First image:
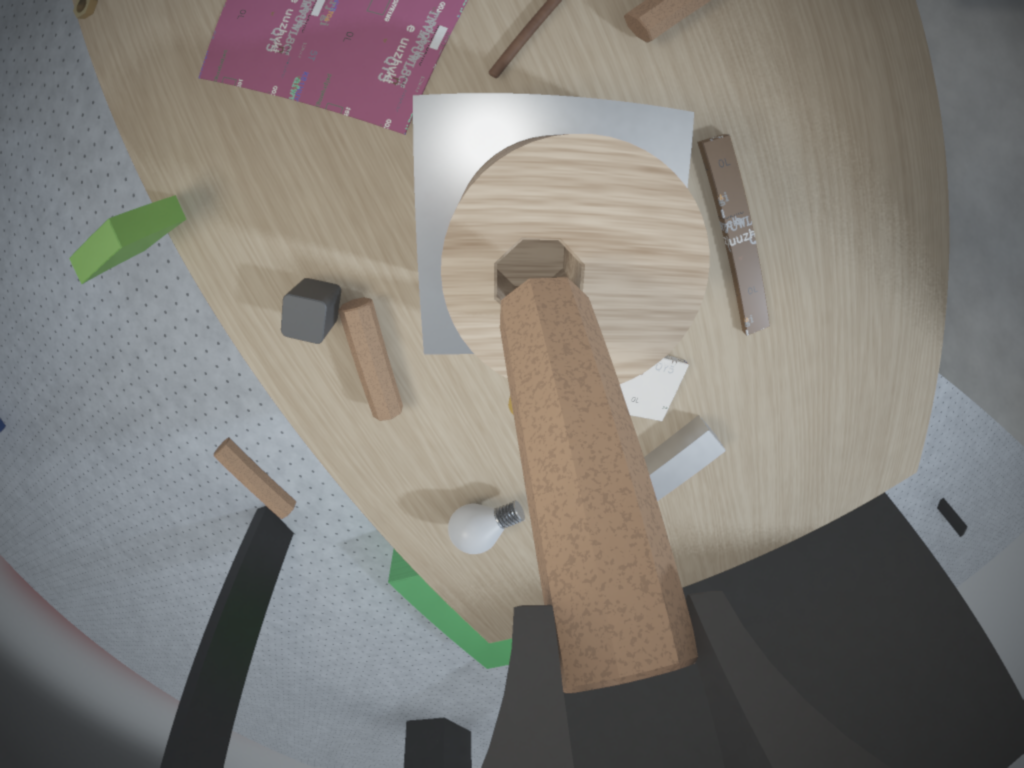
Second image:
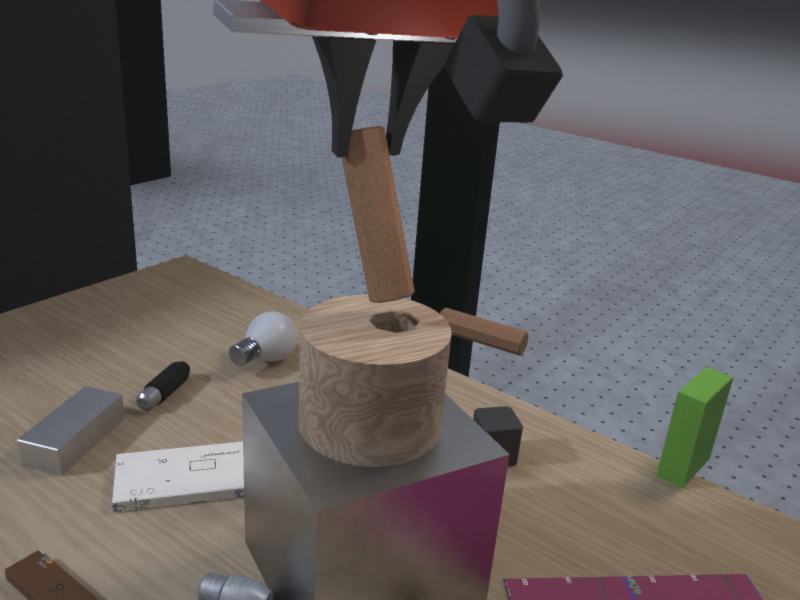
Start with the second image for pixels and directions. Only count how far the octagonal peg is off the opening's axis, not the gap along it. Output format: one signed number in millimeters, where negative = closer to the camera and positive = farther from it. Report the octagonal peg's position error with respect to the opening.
2.9
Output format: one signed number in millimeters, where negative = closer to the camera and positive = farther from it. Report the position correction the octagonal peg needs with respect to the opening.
-2.9
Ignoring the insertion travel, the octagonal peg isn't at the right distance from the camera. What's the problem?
It's too far from the camera.
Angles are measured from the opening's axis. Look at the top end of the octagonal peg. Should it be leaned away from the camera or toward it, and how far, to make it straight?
Toward the camera, 16 degrees
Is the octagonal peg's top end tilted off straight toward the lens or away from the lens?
Away from the lens, 16 degrees.
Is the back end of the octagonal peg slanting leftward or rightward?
It slants leftward.
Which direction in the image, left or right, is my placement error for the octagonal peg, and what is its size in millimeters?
Left, 1.6 mm
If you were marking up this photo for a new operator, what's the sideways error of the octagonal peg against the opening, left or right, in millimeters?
Left, 1.6 mm
